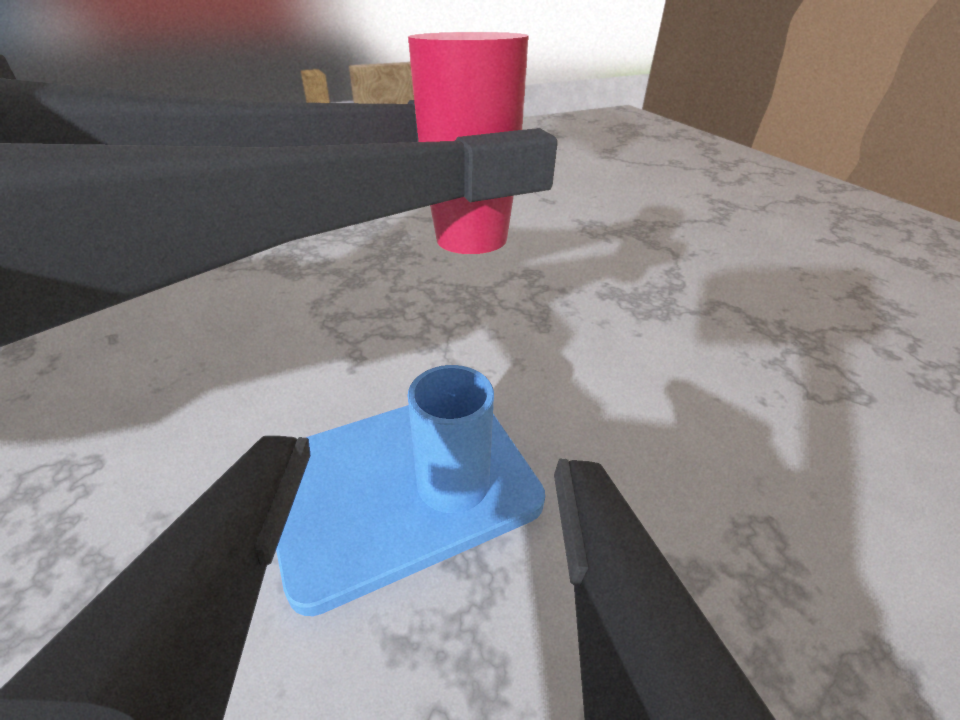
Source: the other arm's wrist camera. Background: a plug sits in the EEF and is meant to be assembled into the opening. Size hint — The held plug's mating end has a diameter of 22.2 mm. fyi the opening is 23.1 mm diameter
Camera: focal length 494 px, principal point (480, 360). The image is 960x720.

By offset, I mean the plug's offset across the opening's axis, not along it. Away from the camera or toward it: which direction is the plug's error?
Toward the camera.
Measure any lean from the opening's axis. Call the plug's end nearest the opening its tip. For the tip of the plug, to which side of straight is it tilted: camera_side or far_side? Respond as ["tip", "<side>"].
["tip", "camera_side"]
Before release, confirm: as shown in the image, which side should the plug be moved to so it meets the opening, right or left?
Left
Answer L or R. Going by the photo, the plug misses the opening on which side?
R
